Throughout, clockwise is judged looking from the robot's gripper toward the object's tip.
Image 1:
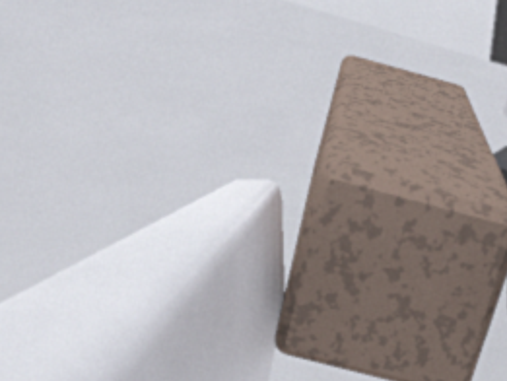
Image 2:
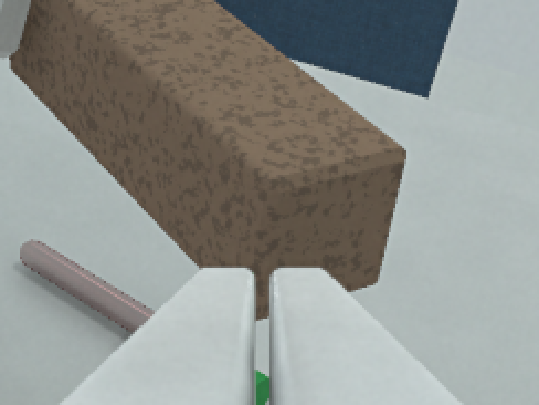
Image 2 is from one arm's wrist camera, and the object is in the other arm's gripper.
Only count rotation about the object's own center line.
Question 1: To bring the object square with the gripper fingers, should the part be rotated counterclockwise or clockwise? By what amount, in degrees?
counterclockwise, 15°
